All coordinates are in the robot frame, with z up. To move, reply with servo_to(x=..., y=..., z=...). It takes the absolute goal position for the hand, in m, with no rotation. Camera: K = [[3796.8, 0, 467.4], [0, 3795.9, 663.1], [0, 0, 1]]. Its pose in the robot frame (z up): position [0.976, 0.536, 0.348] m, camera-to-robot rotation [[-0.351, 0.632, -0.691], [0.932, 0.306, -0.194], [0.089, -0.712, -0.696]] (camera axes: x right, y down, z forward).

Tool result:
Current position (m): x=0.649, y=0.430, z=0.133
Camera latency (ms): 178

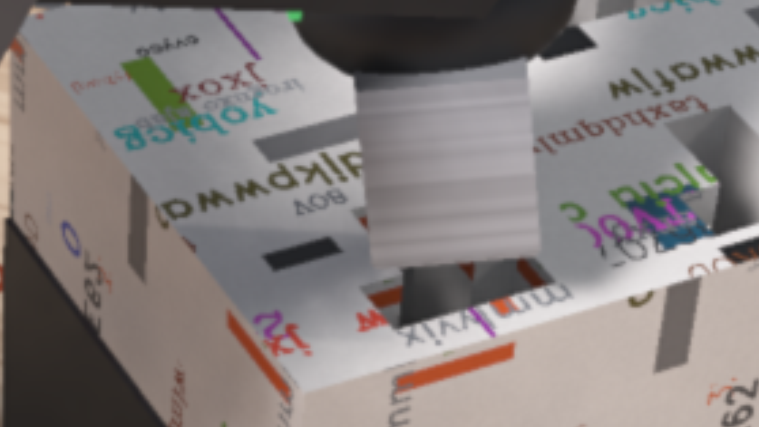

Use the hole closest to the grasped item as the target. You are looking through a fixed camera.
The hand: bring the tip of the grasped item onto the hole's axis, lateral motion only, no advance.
servo_to(x=0.645, y=0.426, z=0.133)
